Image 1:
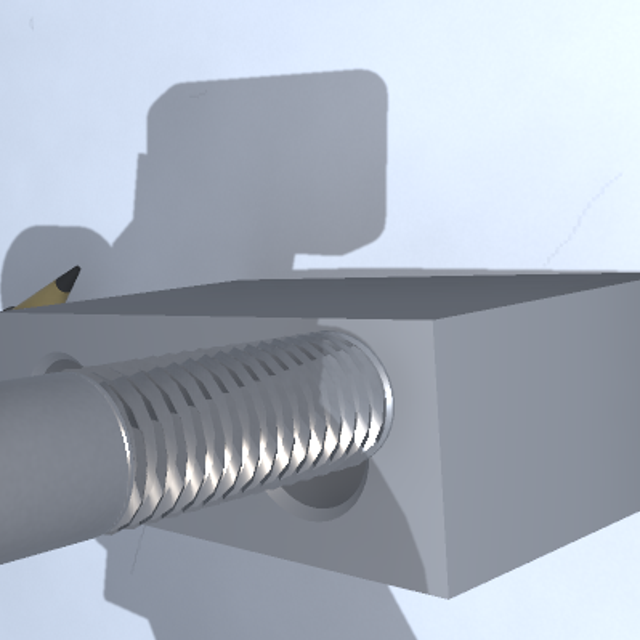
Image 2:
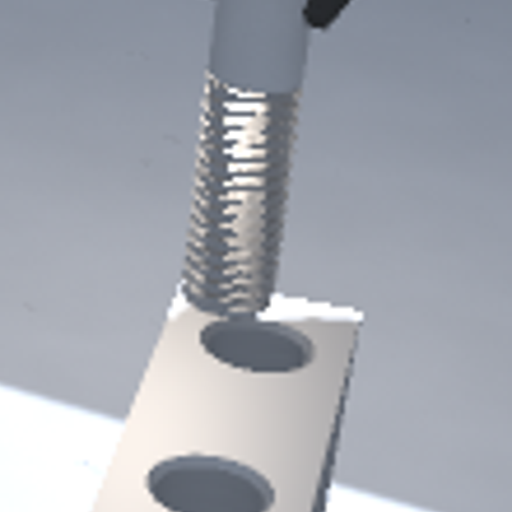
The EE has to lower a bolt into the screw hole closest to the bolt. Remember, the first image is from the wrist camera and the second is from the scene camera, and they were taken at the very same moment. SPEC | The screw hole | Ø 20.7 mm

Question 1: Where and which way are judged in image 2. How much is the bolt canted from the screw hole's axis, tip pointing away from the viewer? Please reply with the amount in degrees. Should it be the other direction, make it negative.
-2

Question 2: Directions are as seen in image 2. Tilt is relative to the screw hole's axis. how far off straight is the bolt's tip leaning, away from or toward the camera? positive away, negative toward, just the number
-2°

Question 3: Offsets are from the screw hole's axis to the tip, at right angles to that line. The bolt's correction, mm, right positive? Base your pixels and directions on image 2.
8 mm

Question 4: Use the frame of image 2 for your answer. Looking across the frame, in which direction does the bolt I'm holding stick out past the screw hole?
To the left.

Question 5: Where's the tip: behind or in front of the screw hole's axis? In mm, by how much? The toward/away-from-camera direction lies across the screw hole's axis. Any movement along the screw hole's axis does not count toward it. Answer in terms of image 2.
11 mm behind

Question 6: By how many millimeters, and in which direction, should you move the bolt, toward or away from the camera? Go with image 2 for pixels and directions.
11 mm toward the camera

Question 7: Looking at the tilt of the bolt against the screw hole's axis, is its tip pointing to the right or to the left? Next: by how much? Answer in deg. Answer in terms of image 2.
1° right
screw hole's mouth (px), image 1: (303, 444)
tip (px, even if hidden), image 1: (338, 397)
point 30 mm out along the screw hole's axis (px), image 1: (161, 483)
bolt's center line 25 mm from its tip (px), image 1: (220, 423)
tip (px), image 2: (226, 298)
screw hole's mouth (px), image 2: (257, 344)
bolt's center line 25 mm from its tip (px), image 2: (241, 188)
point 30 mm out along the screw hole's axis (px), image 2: (279, 212)
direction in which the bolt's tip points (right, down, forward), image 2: [-0.10, 0.89, 0.45]
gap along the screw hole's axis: 4 mm
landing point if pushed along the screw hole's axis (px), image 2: (224, 314)
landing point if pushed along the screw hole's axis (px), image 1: (355, 393)

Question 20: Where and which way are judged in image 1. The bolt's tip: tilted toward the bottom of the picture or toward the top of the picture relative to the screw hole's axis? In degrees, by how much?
1° down

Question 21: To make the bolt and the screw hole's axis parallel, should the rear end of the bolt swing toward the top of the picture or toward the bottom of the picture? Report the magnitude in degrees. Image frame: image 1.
1° down
